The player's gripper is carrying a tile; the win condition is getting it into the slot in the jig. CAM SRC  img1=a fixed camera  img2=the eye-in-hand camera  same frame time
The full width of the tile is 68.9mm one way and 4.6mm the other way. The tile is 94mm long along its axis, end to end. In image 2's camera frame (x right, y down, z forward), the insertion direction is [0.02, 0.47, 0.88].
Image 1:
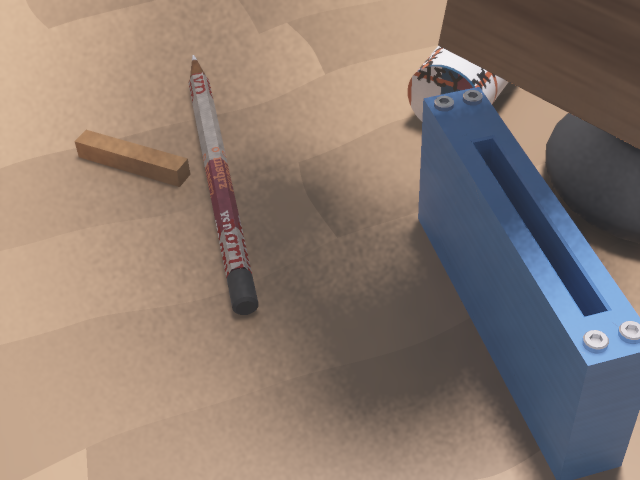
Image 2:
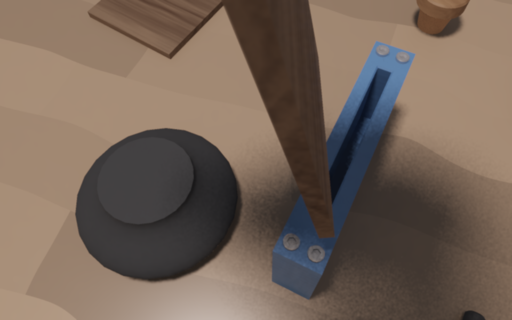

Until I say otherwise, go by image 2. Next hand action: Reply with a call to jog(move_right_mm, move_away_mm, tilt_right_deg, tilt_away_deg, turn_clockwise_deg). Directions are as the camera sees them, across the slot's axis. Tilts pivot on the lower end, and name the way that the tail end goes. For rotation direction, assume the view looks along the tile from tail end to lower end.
jog(12.4, 22.0, 12, 5, 27)

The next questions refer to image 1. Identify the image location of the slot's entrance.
[534, 217]

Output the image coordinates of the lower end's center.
[538, 93]

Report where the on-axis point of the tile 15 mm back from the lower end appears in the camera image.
[553, 41]

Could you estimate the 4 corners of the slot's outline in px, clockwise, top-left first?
[473, 140], [492, 136], [608, 308], [584, 314]

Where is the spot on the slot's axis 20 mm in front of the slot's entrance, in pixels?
[543, 159]

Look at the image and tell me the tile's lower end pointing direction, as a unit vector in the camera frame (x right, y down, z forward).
[-0.12, 0.80, 0.58]

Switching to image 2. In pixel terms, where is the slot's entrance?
[356, 130]

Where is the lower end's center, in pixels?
[318, 137]

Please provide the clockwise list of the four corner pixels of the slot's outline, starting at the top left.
[378, 66], [391, 71], [331, 206], [315, 199]

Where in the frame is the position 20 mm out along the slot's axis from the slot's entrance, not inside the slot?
[367, 100]

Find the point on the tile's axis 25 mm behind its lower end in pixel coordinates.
[308, 93]

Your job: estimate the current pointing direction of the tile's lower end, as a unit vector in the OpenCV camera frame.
[0.24, 0.45, 0.86]

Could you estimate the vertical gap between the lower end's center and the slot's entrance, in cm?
2.21

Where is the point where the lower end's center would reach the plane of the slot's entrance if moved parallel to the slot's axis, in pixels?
[312, 167]

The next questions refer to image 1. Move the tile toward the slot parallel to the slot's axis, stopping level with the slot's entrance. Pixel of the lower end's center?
[529, 156]

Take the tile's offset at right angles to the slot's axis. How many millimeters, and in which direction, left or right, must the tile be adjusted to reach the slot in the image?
3.8 mm, right

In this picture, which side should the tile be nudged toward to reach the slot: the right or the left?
It should be nudged toward the right.
